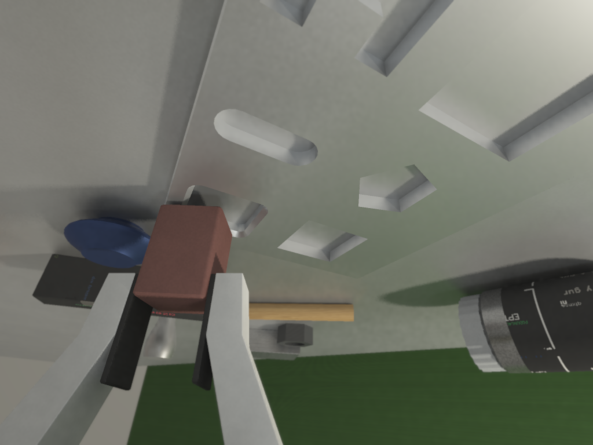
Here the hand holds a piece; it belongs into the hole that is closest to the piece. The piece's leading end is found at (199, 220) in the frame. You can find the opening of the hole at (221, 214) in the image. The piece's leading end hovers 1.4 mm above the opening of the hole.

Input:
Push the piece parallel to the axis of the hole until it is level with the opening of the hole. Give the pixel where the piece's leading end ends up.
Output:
(200, 217)

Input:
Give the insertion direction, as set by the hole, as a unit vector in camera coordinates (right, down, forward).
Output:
[0.04, -0.86, 0.51]

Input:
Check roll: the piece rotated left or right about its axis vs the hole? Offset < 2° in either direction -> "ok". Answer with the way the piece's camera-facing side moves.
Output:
left

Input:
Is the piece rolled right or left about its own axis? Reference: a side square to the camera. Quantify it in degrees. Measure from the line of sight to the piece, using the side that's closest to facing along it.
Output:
left, 22°

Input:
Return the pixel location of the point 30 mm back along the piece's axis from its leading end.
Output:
(182, 293)

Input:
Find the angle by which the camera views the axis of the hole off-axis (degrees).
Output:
60°

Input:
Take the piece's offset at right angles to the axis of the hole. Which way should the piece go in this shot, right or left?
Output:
It should go right.

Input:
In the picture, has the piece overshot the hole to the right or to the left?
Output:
It has overshot to the left.

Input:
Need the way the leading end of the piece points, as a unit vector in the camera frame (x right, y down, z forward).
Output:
[0.05, -0.86, 0.50]

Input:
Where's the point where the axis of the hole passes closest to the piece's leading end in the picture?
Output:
(220, 217)

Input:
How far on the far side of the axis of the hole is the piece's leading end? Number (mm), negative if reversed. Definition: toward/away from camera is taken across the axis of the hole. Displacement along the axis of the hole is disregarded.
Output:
5.6

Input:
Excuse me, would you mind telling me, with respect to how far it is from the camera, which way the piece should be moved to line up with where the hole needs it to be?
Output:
Nearer the camera

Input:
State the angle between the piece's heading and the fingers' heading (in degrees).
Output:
6°

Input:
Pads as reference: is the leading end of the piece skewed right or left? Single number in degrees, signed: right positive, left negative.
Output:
3
